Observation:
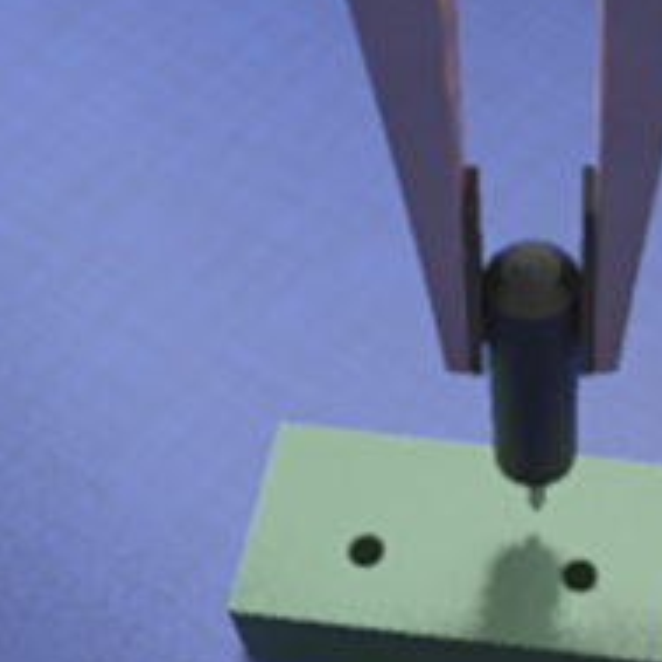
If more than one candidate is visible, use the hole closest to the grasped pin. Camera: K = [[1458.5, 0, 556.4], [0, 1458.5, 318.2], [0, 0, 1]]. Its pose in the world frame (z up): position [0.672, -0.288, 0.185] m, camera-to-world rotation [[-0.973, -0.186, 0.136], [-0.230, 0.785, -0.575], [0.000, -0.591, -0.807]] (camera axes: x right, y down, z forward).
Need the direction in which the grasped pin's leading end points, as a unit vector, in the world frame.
[0.00, 0.00, -1.00]
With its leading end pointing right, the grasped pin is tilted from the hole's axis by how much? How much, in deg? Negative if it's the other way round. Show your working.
Leading end at [536, 512]
50 mm back along its center line: [531, 273]
If it were straight, that would be at [531, 273]
The difference has a component of 0.0 px left
At about 9.84 px/mm, that's 0.0 / 9.84 = 0.0 mm
Its top leans asin(0.0 / 50) = 0° that way
=> 0
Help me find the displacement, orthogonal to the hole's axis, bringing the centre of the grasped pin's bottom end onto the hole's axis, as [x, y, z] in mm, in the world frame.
[-7.1, 5.9, 0.0]
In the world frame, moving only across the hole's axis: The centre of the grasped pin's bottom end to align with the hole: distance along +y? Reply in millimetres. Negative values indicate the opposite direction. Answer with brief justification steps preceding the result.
Move right ≈ 5.5 mm, along [-0.97, -0.23, 0.00]
Move to the far side ≈ -7.4 mm, along [0.23, -0.97, 0.00]
y: 5.5 × -0.23 + -7.4 × -0.97 = 5.9 mm
=> 5.9
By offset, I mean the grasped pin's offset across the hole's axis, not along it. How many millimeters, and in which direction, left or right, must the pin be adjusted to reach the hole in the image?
5.5 mm, right
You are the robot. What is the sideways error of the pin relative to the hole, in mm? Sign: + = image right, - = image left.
-5.5 mm
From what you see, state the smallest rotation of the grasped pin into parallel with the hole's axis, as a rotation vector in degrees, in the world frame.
[0, 0, 0]
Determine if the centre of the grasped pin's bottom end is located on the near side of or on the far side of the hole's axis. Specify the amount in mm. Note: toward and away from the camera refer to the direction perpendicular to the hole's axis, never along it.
far side, 7.4 mm
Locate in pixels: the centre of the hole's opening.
[579, 575]
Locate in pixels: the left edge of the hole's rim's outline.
[561, 575]
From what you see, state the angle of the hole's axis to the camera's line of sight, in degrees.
26°
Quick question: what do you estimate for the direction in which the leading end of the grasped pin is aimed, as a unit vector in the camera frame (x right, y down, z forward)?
[0.00, 0.59, 0.81]
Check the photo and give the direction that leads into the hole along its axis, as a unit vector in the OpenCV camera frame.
[0.00, 0.59, 0.81]
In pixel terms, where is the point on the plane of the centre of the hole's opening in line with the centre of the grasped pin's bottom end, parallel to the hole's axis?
[537, 524]
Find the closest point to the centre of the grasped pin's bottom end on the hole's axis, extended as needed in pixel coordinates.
[580, 563]
